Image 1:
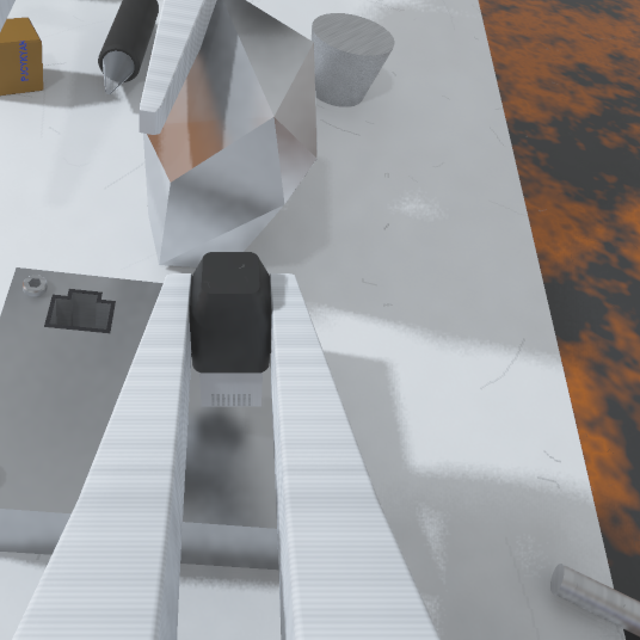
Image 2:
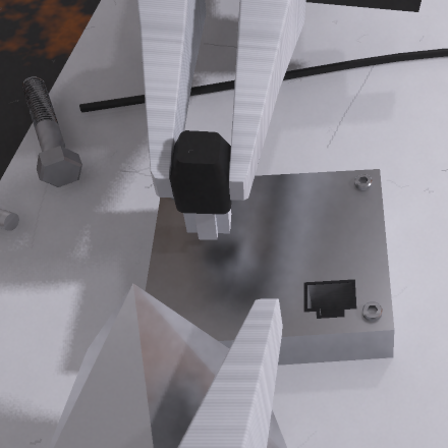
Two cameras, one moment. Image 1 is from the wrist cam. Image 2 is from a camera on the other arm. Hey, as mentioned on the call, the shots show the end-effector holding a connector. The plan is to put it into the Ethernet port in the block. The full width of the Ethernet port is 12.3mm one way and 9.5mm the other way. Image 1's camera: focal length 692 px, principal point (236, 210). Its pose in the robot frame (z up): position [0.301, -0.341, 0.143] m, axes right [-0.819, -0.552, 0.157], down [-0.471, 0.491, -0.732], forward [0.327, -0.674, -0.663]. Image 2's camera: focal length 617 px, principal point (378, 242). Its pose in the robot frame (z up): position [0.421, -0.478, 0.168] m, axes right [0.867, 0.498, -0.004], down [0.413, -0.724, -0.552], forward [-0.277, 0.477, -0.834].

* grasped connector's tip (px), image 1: (231, 393)
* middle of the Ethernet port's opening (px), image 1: (80, 313)
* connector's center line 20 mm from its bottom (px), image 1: (230, 325)
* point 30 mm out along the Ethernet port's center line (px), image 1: (82, 215)
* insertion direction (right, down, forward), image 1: [-0.16, 0.73, 0.66]
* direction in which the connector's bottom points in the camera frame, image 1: [0.00, 0.77, 0.64]
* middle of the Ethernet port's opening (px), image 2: (330, 295)
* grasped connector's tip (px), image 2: (209, 223)
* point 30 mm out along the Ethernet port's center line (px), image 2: (321, 233)
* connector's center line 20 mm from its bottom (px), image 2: (203, 180)
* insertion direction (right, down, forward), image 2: [0.00, 0.55, 0.83]
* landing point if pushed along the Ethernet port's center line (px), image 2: (215, 237)
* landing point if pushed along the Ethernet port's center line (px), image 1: (226, 412)
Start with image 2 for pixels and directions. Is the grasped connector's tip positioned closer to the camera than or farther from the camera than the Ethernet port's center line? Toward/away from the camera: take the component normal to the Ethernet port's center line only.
farther
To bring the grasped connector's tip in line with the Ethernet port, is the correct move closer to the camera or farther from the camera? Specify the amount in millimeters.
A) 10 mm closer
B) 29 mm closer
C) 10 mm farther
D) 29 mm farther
B
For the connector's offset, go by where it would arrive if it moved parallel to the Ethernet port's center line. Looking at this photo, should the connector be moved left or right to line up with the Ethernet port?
It should be moved right.
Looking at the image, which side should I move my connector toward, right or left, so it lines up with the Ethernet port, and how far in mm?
Right, 26 mm
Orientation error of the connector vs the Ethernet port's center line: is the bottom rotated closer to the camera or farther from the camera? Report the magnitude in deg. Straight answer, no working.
5° farther
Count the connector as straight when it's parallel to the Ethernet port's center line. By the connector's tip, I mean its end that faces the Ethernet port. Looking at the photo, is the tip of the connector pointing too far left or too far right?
It's pointing too far left.
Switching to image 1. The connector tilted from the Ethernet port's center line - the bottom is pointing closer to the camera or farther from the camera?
closer
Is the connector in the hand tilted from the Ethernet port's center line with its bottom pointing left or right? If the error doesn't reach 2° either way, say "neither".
right
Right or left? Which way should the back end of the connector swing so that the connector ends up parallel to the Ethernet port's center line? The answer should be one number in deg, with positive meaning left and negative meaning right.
-9
